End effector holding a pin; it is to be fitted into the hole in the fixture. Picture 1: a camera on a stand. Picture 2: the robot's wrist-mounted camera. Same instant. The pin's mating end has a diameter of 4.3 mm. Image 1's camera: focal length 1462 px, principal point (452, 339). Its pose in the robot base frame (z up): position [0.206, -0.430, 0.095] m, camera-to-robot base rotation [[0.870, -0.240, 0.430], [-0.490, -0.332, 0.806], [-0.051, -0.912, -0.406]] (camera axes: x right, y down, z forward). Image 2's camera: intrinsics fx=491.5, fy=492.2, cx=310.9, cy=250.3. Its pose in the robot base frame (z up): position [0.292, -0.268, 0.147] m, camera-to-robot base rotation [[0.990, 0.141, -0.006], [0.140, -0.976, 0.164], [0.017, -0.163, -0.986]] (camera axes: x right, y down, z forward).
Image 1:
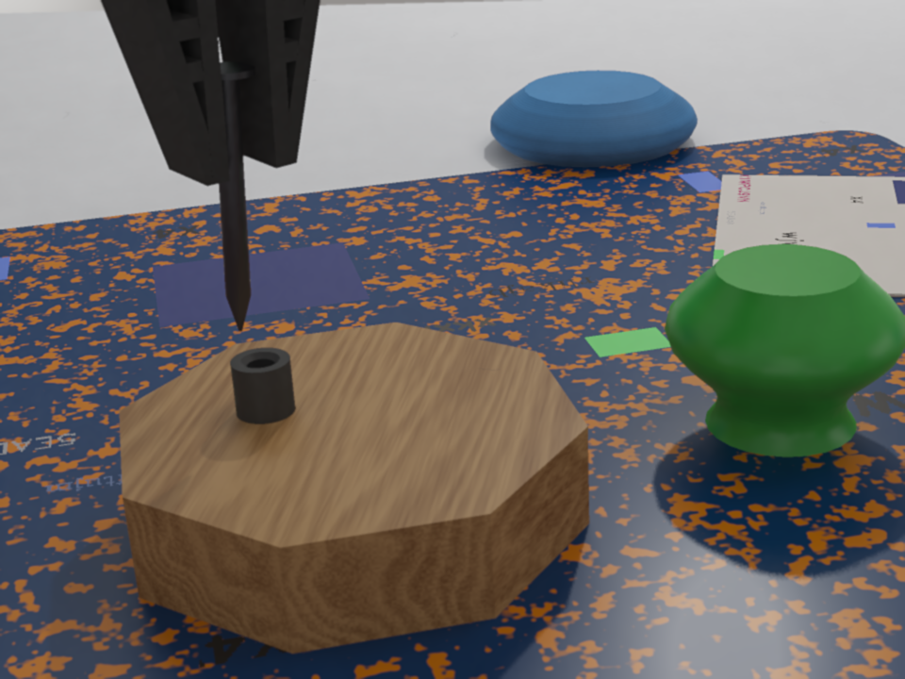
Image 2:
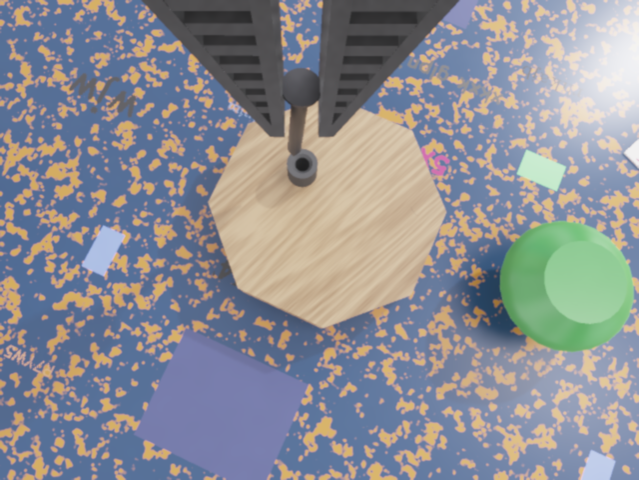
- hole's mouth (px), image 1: (260, 359)
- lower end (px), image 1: (240, 330)
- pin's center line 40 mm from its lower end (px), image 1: (226, 95)
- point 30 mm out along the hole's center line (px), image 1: (240, 192)
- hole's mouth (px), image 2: (302, 163)
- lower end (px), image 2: (293, 155)
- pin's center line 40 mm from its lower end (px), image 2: (300, 95)
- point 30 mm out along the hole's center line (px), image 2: (302, 125)
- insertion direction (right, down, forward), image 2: [-0.02, 0.16, 0.99]
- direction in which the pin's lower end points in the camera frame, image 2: [-0.08, 0.16, 0.98]
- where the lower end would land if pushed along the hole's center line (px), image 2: (293, 162)
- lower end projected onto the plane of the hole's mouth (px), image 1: (244, 363)
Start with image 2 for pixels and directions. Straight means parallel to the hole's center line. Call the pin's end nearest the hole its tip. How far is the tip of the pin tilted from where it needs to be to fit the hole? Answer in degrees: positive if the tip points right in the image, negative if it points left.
-3°
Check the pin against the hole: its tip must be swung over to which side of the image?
Right
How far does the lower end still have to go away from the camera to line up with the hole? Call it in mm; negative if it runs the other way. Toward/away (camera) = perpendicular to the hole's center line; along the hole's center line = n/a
-0.6
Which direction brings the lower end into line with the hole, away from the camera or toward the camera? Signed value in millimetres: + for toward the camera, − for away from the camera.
0.6
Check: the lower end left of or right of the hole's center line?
left
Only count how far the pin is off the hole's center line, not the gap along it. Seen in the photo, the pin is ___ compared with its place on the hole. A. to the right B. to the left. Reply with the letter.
B
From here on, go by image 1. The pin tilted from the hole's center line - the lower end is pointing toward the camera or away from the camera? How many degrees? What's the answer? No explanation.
toward, 1°
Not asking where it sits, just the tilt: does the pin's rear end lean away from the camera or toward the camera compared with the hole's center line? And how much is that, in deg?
away, 1°
